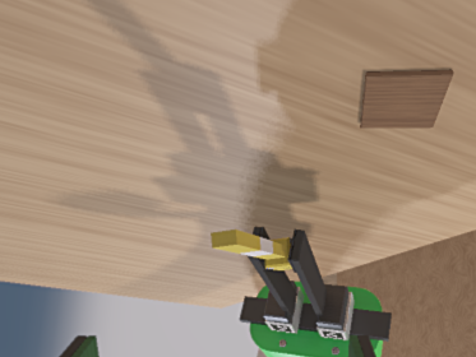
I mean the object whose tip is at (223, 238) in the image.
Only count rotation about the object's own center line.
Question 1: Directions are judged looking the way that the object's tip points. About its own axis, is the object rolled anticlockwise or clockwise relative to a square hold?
Clockwise
